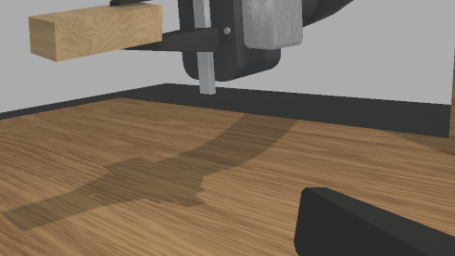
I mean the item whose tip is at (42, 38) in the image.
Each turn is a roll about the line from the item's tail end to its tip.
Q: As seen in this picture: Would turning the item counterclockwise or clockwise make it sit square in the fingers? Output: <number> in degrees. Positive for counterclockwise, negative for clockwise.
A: 9
